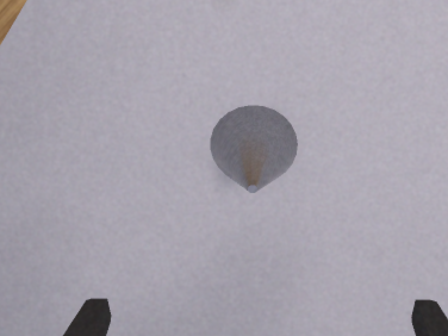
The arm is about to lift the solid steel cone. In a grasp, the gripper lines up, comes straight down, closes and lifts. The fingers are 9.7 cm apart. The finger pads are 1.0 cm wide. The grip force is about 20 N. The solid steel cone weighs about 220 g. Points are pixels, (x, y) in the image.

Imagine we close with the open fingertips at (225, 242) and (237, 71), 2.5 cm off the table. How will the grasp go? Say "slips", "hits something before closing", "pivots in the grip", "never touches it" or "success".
slips
